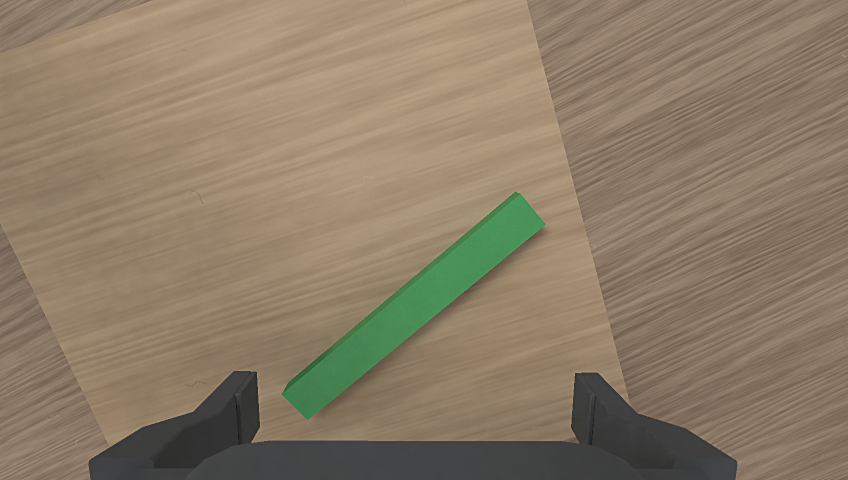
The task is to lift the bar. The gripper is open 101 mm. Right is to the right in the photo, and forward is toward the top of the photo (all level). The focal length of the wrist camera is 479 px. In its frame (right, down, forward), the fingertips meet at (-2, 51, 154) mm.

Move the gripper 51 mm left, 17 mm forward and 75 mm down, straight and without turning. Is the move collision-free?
Yes
